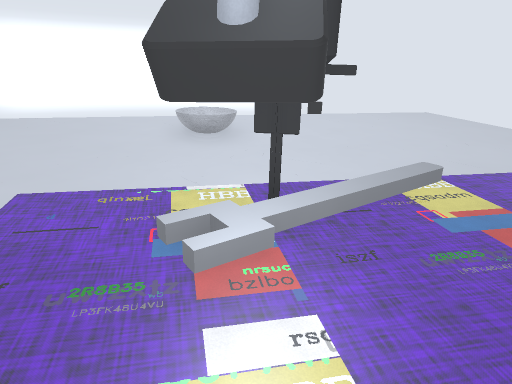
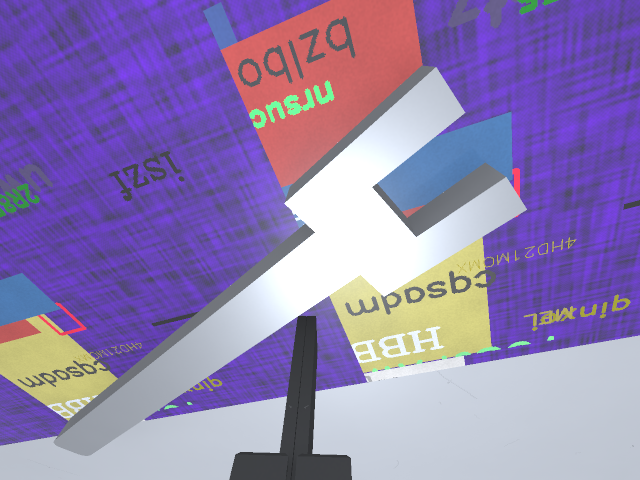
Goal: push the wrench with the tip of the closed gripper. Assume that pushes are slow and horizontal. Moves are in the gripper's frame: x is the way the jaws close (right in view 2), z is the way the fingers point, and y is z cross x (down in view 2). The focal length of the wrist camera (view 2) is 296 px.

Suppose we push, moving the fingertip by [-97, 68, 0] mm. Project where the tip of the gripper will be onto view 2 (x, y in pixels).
[138, 415]

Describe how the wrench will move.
It slides along with almost no turn.
